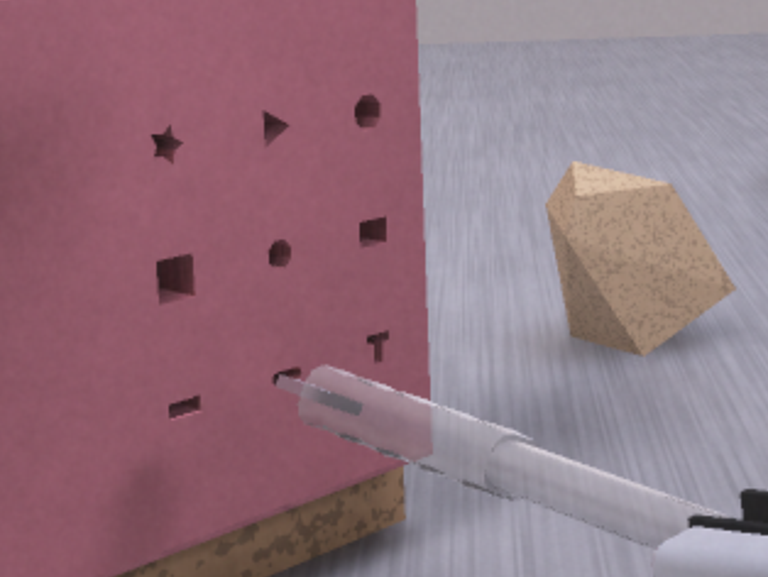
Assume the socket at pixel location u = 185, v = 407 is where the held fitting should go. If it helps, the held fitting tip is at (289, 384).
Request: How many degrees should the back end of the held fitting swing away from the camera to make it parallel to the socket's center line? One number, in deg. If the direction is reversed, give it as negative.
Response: -1
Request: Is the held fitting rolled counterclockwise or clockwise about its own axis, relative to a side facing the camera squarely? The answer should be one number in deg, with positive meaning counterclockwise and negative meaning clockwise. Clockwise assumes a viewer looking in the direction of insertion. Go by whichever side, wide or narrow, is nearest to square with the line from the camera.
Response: 3
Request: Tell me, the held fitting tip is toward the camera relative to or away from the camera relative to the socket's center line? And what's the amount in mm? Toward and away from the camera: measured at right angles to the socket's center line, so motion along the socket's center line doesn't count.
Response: Toward, 3.3 mm
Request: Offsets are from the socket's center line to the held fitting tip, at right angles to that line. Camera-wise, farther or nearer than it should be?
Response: Nearer
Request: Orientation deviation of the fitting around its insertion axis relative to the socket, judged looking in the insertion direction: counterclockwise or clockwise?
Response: clockwise
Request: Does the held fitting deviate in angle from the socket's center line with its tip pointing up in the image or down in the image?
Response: Up
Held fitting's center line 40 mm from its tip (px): (578, 491)
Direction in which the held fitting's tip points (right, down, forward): [-0.72, -0.19, 0.67]
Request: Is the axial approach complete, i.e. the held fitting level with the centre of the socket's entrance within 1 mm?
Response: No
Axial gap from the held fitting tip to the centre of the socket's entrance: 19.5 mm
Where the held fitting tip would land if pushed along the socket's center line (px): (179, 353)
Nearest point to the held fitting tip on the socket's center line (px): (295, 442)
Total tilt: 4 degrees
